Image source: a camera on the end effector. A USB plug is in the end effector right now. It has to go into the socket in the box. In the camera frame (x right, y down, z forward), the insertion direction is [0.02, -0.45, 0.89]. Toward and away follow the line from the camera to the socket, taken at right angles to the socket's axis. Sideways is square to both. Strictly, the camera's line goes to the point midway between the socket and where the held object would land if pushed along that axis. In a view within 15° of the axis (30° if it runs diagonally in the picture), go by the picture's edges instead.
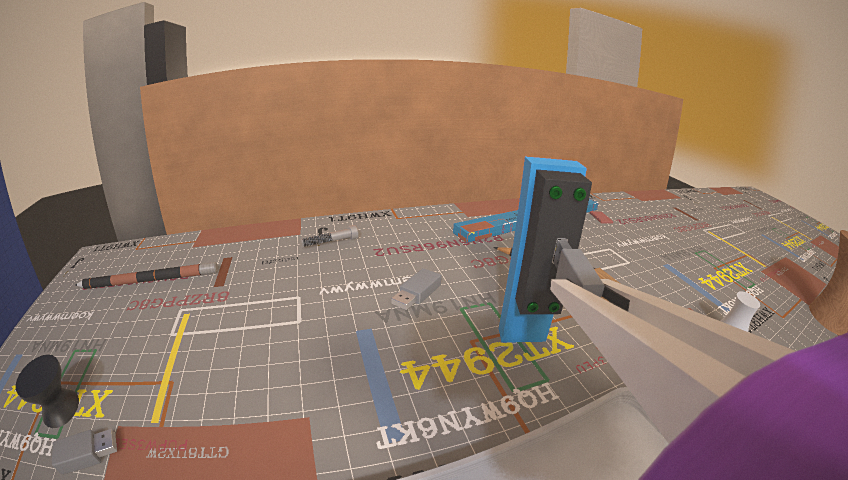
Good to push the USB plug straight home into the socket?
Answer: Yes. It's lined up and straight, so push it straight in.
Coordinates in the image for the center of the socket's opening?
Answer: [559, 251]
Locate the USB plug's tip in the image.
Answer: [559, 251]
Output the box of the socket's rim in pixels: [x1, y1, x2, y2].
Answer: [552, 239, 567, 262]
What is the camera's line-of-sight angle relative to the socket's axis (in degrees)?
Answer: 35 degrees
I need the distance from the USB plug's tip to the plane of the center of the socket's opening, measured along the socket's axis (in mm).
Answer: 0.2 mm
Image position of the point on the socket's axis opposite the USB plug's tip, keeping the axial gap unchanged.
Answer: [559, 251]
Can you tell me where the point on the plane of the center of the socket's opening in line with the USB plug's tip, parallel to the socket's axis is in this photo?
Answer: [559, 251]
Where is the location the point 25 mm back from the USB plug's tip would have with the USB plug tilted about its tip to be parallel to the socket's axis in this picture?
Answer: [577, 281]
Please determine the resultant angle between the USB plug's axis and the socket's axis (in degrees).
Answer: 1 degree
